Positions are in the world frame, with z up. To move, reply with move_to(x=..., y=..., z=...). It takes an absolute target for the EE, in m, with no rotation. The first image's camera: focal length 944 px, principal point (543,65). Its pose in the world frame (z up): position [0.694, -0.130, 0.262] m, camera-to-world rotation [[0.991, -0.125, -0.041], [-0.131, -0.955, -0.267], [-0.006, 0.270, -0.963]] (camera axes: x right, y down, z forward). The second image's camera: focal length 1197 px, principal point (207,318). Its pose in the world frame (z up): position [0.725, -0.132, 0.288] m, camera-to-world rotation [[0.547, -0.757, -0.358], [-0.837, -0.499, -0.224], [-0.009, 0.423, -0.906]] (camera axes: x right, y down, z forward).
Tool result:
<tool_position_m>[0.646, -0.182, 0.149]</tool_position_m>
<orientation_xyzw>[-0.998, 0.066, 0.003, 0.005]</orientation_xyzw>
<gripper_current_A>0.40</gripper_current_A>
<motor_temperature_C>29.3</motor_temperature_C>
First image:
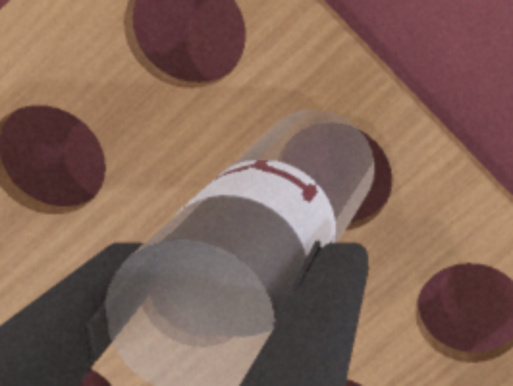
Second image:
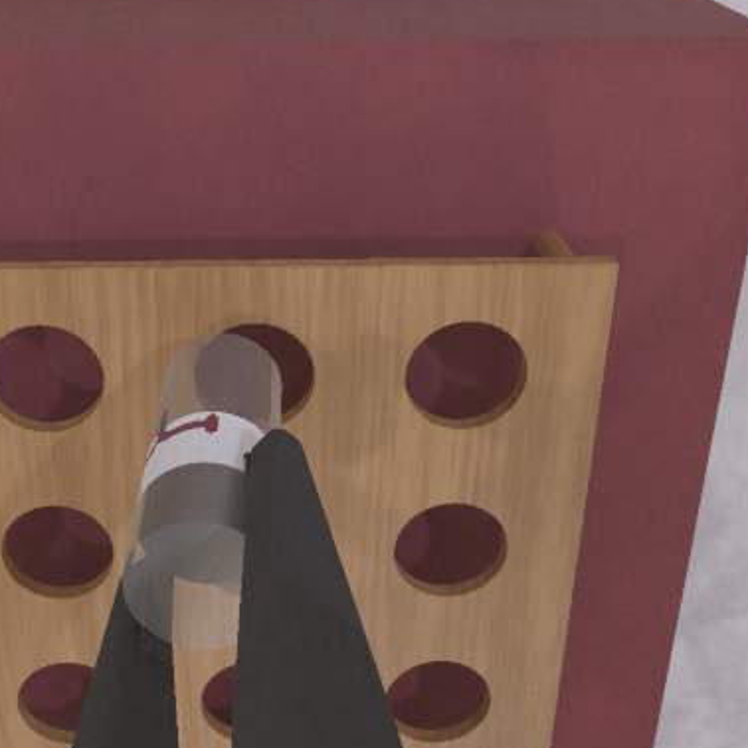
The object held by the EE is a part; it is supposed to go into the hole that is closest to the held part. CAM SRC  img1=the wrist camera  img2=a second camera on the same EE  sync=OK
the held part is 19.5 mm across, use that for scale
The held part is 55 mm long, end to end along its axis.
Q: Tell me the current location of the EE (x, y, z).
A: [0.646, -0.182, 0.149]
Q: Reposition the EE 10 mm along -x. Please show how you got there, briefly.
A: Now at [0.646, -0.182, 0.149]
Move by [-0.010, 0.000, 0.000]
x: 0.646 - 0.010 = 0.636
y: -0.182 + 0.000 = -0.182
z: 0.149 + 0.000 = 0.149
Answer: move_to(x=0.636, y=-0.182, z=0.149)
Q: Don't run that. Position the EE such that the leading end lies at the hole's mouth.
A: move_to(x=0.644, y=-0.190, z=0.136)
